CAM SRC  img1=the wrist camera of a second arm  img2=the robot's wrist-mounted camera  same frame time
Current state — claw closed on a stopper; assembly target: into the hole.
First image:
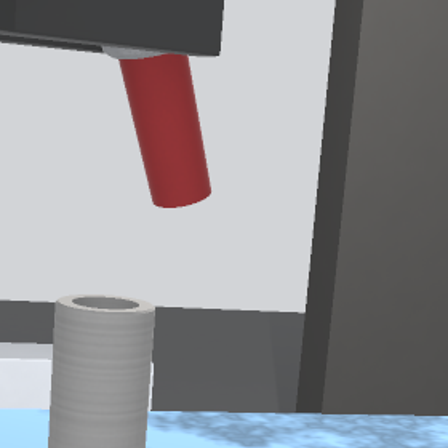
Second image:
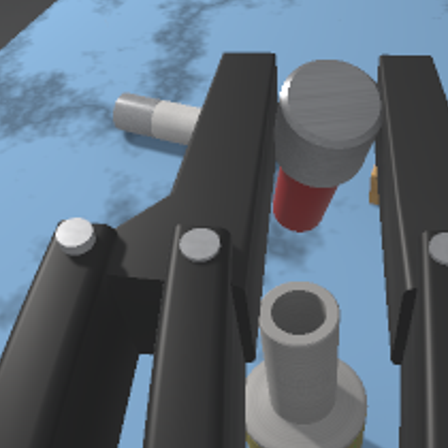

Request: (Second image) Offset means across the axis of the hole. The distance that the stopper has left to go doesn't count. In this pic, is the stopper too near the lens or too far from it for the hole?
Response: Too far
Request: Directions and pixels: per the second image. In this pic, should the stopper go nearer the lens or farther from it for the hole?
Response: Nearer
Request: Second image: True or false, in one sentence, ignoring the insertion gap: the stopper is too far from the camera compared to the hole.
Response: True, it is too far from the camera.
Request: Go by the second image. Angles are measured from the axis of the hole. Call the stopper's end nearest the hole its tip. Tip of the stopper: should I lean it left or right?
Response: Right.
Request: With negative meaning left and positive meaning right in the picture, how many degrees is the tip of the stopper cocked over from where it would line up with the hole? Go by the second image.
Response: -7.7°
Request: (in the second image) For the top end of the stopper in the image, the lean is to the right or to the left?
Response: right
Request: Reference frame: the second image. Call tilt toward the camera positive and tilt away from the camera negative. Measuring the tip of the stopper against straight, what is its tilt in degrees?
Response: -20.6°
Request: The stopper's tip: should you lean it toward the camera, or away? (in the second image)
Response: toward
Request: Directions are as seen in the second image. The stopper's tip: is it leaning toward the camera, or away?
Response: away
